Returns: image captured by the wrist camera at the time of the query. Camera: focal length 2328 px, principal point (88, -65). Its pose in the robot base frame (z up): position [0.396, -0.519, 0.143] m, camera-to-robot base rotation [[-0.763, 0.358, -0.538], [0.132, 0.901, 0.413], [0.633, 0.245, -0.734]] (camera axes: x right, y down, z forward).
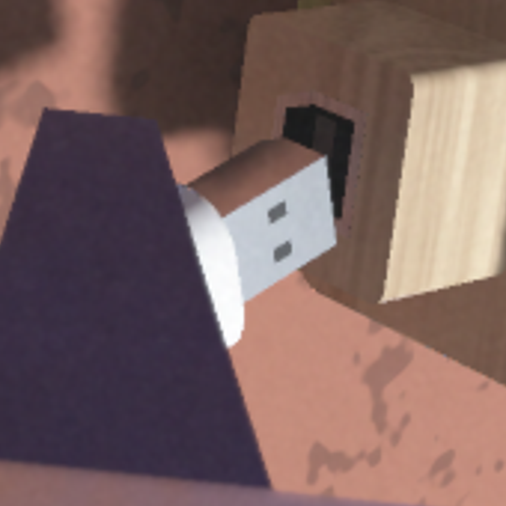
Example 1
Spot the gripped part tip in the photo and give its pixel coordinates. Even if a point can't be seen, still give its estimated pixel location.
(299, 183)

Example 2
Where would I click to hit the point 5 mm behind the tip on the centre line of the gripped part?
(253, 212)

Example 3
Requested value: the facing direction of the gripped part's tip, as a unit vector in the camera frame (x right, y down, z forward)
[0.76, -0.38, 0.53]

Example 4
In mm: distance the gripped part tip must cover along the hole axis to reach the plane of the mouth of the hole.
6 mm

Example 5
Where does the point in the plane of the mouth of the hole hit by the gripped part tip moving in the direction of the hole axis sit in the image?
(354, 173)

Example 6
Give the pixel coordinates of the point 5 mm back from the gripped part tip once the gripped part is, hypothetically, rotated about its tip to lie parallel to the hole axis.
(253, 192)

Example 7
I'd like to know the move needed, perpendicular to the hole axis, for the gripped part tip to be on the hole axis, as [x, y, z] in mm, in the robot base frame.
[0.0, 0.0, -4.5]

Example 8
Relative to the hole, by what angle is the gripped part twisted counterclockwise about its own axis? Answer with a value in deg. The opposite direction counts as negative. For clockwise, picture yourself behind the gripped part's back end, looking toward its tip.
0

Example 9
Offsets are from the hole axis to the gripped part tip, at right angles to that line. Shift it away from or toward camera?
Away

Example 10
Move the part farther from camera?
Yes

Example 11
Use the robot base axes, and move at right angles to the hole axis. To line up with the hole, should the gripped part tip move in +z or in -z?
-z

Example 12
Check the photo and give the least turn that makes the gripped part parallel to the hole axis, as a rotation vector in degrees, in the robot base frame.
[0, 0, -19]

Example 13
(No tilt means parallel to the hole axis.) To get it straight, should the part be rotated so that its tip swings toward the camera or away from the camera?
Away from the camera

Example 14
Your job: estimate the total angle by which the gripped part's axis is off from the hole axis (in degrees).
19
